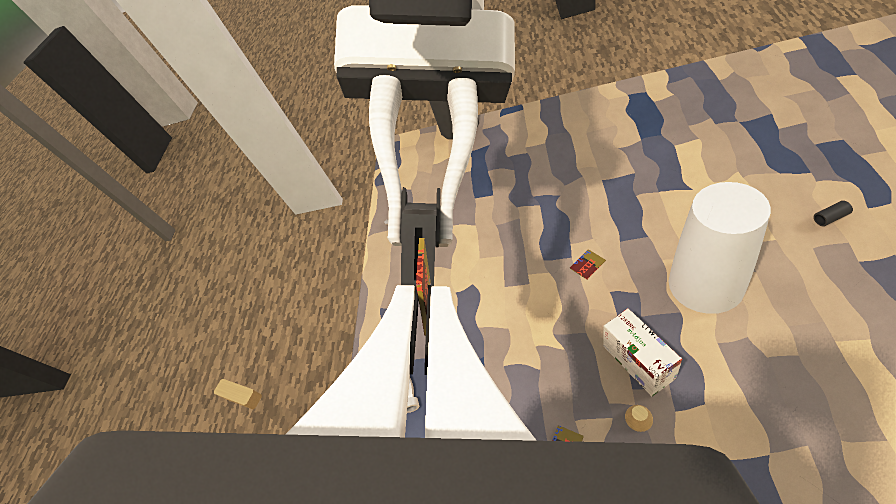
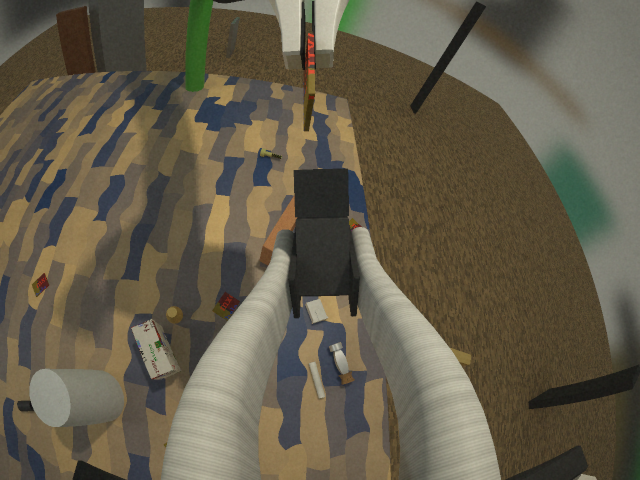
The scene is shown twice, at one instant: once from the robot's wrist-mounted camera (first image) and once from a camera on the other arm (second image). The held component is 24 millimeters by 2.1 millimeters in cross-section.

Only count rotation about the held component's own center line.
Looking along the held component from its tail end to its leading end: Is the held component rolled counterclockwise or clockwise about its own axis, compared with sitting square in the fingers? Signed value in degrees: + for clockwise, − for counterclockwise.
-8
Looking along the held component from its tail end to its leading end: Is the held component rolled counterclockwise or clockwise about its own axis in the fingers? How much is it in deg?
8 degrees counterclockwise
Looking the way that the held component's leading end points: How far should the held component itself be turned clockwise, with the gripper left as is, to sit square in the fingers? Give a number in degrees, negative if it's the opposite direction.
8
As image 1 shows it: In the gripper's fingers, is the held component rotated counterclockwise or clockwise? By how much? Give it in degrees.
8 degrees counterclockwise
